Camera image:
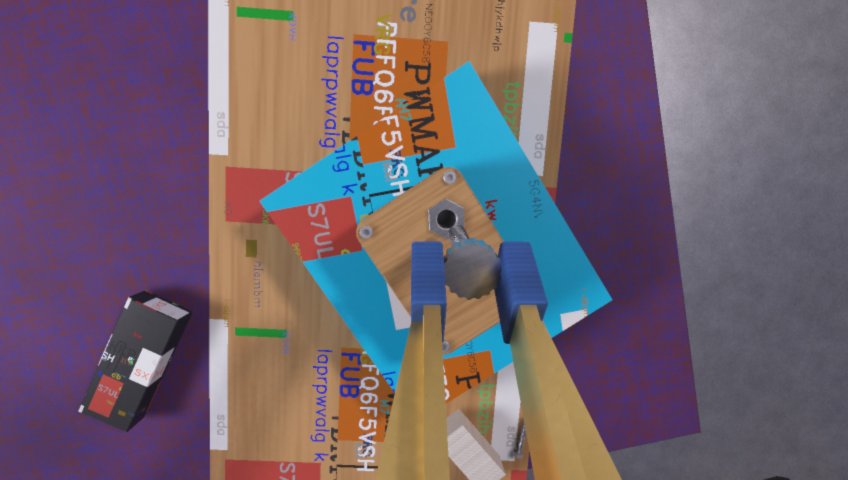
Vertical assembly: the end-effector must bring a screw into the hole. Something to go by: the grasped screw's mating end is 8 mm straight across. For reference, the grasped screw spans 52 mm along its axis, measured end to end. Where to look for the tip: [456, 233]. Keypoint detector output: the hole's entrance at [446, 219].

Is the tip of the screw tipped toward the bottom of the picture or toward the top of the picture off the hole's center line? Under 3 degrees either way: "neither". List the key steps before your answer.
Tip at [456, 233]
50 mm back along its center line: [471, 270]
If it were straight, that would be at [474, 251]
The difference has a component of 19.0 px toward the bottom of the picture
At about 3.07 px/mm, that's 19.0 / 3.07 = 6.2 mm
Its tail end leans asin(6.2 / 50) = 7° that way, so its tip points toward the top of the picture
Answer: up
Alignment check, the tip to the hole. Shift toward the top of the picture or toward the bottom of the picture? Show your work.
Tip at [456, 233], hole at [446, 219]
Gap along the axis ≈ 11.5 mm
Pushed straight in, it lands at [454, 230]
Its miss has a component of 11.0 px toward the bottom of the picture
Scale that way ≈ 2.15 px/mm
Offset = 11.0 / 2.15 = 5.1 mm
Answer: up
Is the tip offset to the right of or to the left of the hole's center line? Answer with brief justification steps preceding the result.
Tip at [456, 233], hole at [446, 219]
Gap along the axis ≈ 11.5 mm
Pushed straight in, it lands at [454, 230]
Its miss has a component of 7.6 px to the right
Scale that way ≈ 2.15 px/mm
Offset = 7.6 / 2.15 = 3.5 mm
Answer: right
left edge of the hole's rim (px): [437, 219]
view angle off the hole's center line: 7 degrees
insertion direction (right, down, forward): [-0.03, -0.13, 0.99]
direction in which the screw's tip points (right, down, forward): [-0.02, -0.26, 0.97]
